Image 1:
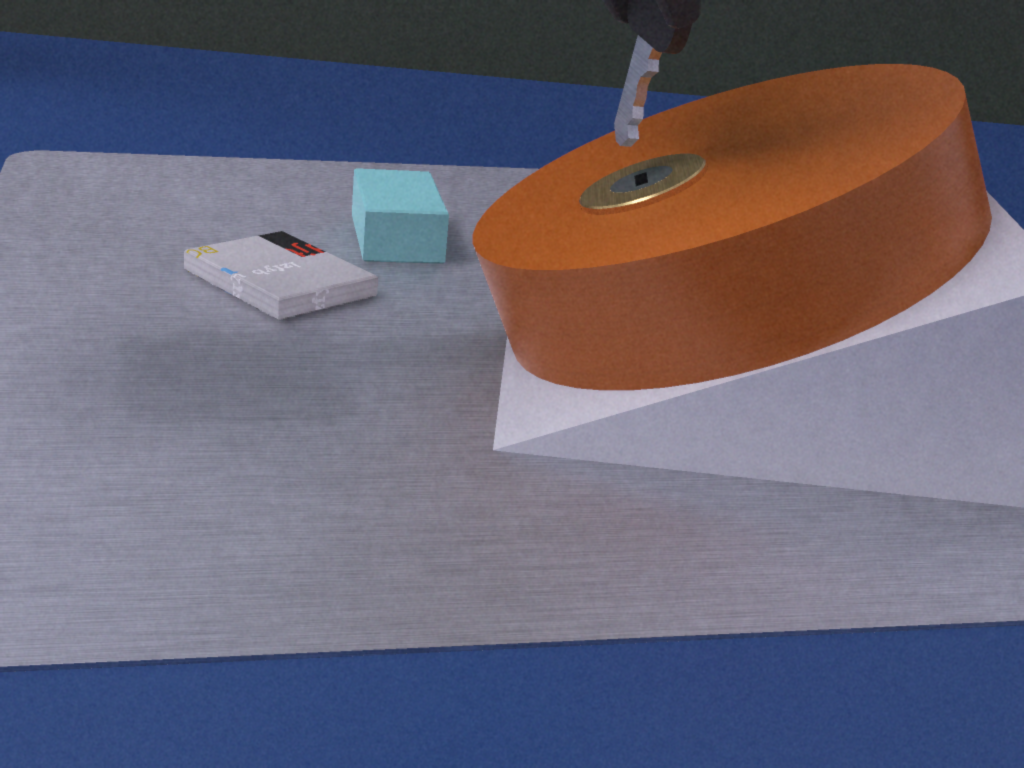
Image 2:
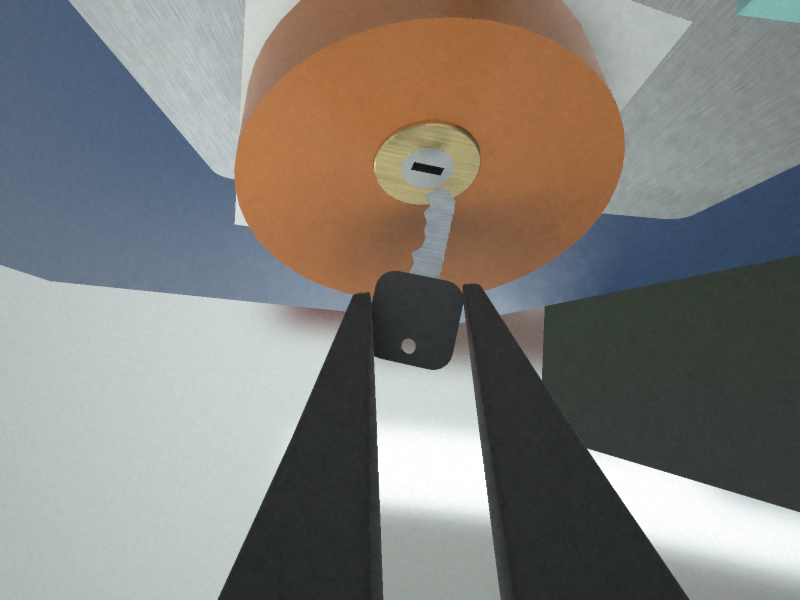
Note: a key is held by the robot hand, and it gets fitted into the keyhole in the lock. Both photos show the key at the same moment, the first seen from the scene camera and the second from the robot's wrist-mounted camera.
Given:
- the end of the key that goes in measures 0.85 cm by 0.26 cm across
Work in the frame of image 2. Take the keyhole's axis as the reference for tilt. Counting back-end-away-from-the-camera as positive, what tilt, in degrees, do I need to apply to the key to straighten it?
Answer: -27 degrees

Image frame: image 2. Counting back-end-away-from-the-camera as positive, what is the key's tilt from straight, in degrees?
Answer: 27 degrees

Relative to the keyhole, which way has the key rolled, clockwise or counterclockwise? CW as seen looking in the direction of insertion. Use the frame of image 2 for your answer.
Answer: counterclockwise

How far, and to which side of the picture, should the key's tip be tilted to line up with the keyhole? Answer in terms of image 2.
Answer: 19° to the left

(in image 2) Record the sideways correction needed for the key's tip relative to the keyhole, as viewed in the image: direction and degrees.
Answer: Left, 19°

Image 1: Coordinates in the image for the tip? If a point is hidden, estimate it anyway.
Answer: (623, 144)

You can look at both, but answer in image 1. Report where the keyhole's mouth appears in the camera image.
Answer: (641, 179)

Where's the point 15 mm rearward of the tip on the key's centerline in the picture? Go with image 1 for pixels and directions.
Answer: (640, 80)

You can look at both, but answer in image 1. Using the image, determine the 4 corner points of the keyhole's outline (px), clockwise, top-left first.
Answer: (634, 176), (646, 172), (648, 182), (635, 186)

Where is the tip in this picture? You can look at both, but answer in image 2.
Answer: (442, 188)

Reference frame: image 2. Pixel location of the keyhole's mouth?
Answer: (427, 168)

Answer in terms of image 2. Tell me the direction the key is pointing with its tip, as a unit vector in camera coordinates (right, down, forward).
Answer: [0.21, -0.98, 0.05]

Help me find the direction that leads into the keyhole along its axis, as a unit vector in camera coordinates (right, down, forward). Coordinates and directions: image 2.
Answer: [-0.05, -0.85, 0.52]

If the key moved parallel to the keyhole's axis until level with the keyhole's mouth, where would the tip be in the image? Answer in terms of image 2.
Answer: (439, 166)

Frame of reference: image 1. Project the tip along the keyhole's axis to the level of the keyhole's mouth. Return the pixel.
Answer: (634, 178)
